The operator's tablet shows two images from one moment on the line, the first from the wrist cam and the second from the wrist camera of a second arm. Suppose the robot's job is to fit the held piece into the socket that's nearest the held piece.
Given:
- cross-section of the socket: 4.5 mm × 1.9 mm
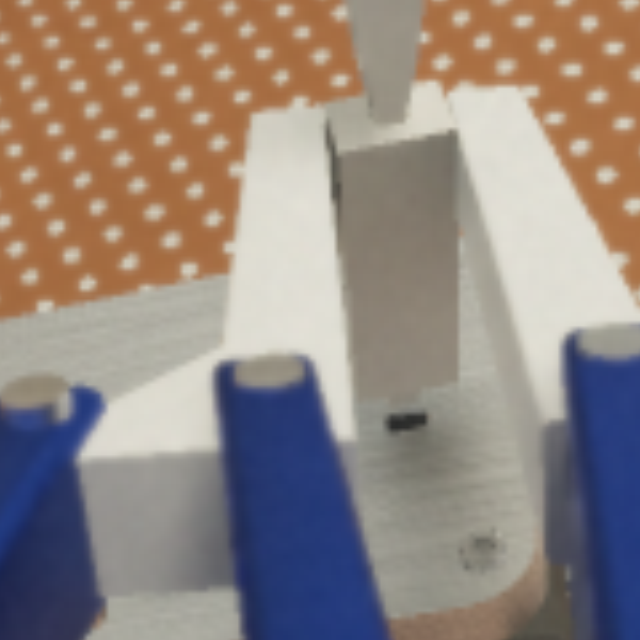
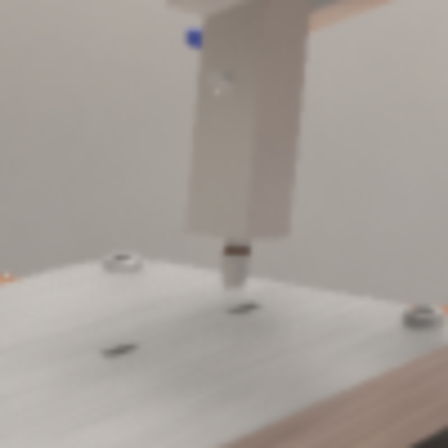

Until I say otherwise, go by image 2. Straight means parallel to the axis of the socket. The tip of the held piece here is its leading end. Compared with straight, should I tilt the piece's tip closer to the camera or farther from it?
Farther from the camera.
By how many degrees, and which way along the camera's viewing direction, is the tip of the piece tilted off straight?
8.1° toward the camera
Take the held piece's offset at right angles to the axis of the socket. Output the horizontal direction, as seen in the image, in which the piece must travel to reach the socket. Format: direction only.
right
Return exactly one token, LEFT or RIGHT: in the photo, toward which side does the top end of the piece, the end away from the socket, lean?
RIGHT
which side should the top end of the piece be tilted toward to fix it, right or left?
left
